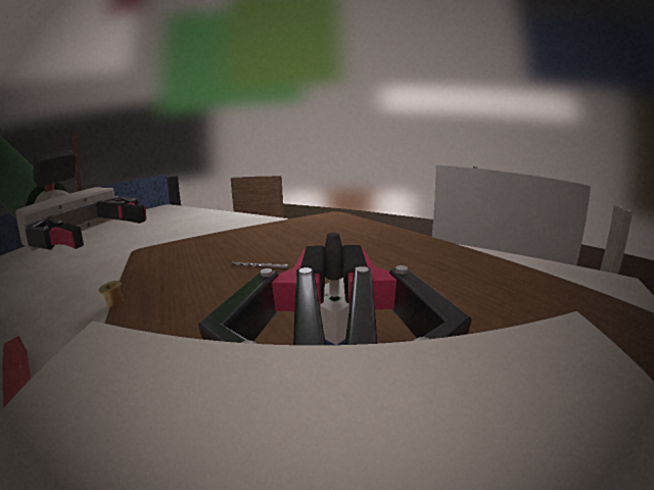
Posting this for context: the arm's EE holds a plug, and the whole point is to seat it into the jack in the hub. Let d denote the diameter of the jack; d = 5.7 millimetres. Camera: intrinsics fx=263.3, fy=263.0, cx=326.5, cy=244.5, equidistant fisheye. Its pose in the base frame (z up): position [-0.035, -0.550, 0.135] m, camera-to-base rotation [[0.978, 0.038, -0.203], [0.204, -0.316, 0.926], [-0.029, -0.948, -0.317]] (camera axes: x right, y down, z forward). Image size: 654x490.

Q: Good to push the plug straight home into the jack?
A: Yes. It's lined up and straight, so guide it straight in.
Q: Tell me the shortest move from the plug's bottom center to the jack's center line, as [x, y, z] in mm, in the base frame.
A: [0.1, 0.0, 0.0]
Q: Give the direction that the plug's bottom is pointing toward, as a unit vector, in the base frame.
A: [0.00, 0.00, -1.00]
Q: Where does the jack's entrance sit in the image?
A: (334, 298)
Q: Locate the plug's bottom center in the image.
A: (334, 295)
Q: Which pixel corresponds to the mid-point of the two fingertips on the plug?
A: (333, 259)
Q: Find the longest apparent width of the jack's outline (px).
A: 11 px
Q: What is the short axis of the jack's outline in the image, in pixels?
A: 5 px
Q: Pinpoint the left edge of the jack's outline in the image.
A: (329, 298)
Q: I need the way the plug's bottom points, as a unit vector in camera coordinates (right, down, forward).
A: [0.03, 0.95, 0.32]
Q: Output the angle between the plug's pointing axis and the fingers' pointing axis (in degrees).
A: 90°
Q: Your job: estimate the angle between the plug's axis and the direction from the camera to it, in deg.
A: 61°
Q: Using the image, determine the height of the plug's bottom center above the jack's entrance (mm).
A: 1.9 mm
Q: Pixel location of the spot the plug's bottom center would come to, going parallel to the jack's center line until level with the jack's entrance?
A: (334, 298)
